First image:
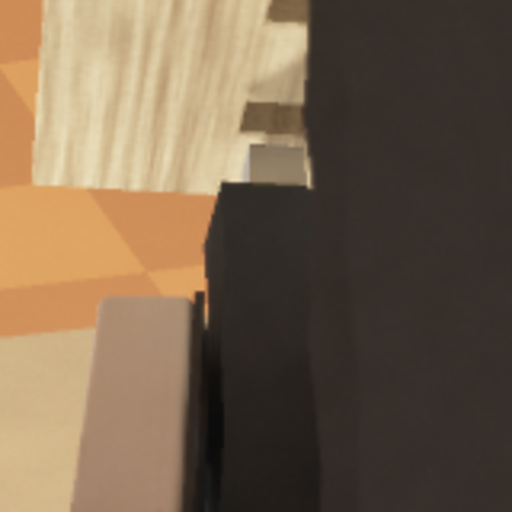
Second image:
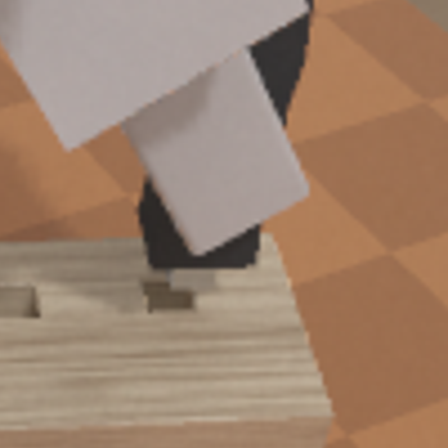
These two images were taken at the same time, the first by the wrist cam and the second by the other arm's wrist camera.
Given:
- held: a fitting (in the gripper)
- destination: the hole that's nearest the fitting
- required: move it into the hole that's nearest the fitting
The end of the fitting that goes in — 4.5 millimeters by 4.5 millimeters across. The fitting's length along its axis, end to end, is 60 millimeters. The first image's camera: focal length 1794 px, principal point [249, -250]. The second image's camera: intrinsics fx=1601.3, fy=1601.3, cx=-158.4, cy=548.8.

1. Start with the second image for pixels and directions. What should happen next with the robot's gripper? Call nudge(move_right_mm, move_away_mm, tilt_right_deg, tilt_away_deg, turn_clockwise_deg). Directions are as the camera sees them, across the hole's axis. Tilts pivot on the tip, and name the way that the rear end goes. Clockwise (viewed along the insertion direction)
nudge(-1.7, -0.6, 0, 0, -1)
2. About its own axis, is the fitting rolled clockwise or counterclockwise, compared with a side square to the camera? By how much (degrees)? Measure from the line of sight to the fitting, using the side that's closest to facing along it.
Unclear from this view: somewhere between 8 deg clockwise and 30 deg counterclockwise. I'd look again from closer, or from another side.
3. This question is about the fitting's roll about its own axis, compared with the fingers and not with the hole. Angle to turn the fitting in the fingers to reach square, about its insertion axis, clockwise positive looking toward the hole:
-9°
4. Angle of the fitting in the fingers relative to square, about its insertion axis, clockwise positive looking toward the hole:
+9°
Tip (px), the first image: [273, 158]
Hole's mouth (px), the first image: [274, 121]
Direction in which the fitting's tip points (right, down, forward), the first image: [0.00, -0.76, 0.65]
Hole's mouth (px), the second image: [168, 294]
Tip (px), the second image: [188, 276]
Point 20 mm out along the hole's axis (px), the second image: [198, 138]
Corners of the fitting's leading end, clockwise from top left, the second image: [163, 262], [205, 261], [212, 289], [170, 290]
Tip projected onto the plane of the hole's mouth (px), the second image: [184, 292]
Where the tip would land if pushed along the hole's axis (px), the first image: [272, 132]
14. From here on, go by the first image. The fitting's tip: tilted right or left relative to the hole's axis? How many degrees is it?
0 deg
